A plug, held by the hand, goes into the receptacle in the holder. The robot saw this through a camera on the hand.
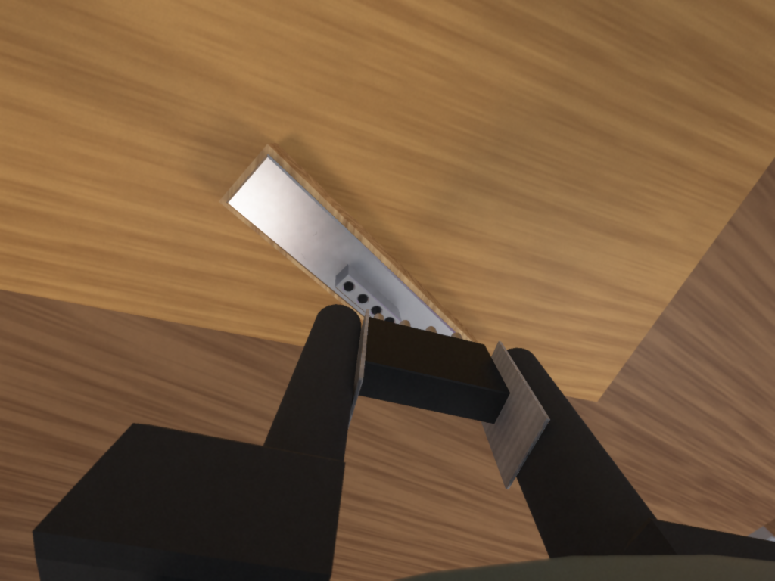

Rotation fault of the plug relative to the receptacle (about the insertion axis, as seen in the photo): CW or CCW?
CCW
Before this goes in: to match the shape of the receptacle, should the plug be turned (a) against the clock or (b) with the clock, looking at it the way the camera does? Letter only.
b
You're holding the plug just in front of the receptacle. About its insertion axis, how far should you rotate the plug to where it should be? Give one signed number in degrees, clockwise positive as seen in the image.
+31°
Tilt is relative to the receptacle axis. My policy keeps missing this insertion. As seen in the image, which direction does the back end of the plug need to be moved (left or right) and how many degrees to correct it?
Right, 5 degrees
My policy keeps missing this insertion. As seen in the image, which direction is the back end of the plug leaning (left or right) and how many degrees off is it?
Left, 5 degrees
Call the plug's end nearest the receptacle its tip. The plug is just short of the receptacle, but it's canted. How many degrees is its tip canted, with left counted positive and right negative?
-5°
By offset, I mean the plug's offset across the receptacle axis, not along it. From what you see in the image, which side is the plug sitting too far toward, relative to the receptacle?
The right
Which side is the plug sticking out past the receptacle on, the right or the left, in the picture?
right
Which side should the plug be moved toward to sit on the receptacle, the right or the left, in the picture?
left
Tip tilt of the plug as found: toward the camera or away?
As found, the tip is tilted 4° away from the camera.
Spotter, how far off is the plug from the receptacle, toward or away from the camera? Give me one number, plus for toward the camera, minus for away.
+10 mm
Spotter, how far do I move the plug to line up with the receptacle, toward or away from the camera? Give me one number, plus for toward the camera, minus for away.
-10 mm
